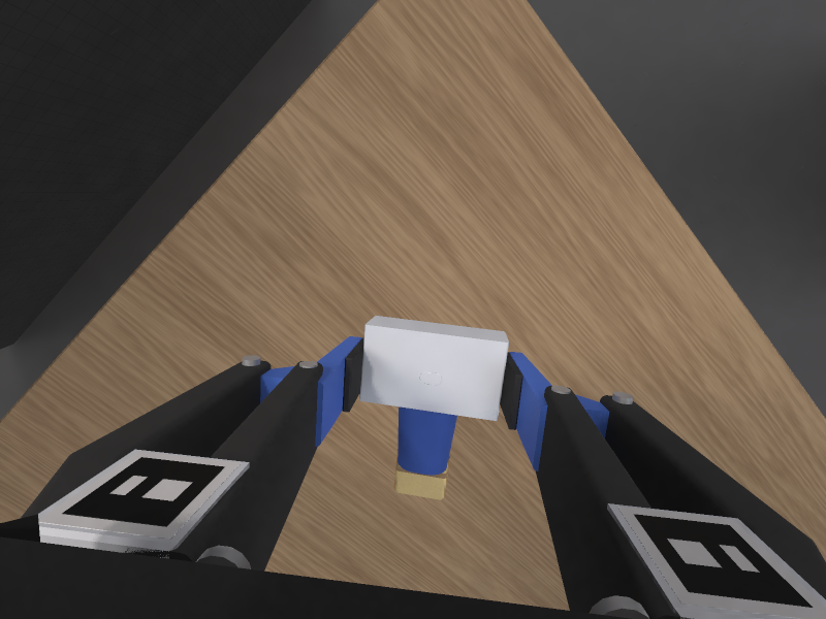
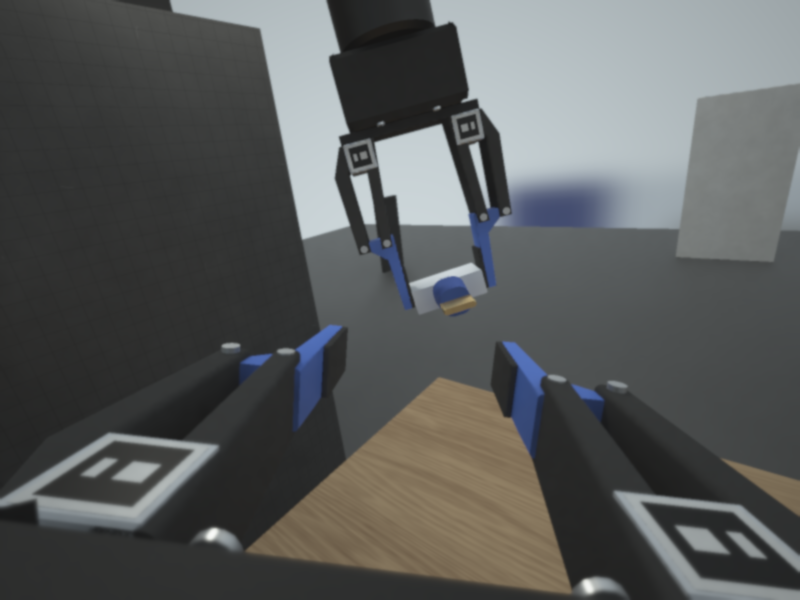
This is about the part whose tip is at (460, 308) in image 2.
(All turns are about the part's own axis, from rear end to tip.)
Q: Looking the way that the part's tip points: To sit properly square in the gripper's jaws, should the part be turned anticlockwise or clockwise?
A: Anticlockwise
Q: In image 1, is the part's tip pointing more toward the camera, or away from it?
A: Away
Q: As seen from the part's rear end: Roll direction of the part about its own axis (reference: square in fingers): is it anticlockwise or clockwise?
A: Clockwise
